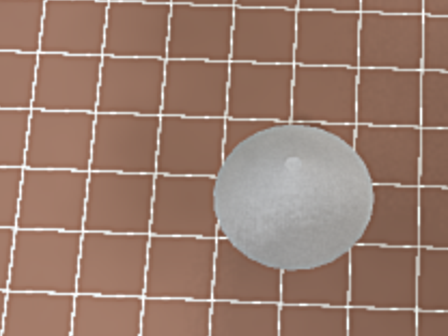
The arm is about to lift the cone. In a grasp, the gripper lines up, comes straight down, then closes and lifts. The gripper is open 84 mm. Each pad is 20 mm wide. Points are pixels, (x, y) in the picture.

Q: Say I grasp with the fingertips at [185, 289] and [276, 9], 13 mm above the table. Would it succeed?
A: No
